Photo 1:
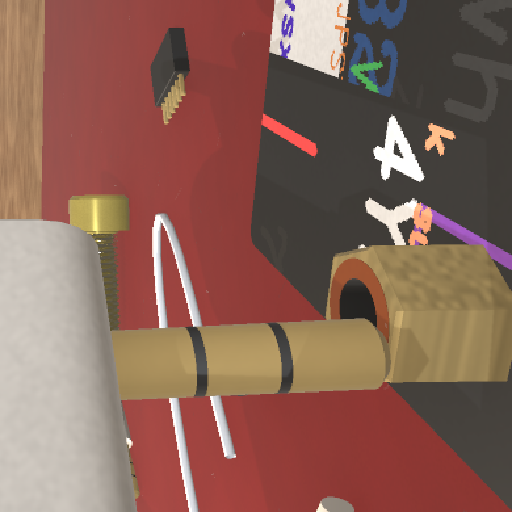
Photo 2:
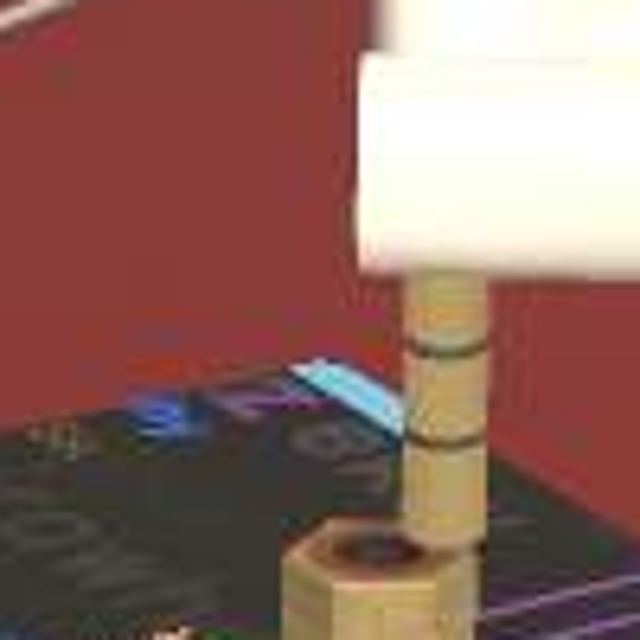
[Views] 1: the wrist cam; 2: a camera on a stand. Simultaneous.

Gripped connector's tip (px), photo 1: (378, 352)
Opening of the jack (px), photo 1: (357, 314)
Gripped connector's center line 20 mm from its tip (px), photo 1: (160, 362)
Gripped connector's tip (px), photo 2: (443, 540)
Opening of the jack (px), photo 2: (379, 550)
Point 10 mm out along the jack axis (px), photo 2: (380, 426)
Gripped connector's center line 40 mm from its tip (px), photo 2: (448, 50)
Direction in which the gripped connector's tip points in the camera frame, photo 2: [-0.05, 0.87, 0.50]
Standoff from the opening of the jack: 0.3 mm
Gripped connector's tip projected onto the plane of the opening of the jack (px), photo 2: (443, 544)
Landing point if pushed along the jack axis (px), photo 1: (382, 352)
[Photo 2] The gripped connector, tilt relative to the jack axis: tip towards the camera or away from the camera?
Away
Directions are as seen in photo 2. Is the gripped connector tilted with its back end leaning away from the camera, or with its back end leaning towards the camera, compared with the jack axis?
Towards
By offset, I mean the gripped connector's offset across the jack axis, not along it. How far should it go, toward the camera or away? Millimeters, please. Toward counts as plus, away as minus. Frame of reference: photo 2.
+1.4 mm
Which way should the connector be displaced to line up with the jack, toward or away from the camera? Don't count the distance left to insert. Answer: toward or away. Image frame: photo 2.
toward
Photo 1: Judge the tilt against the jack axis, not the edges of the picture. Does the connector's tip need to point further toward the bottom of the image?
Yes
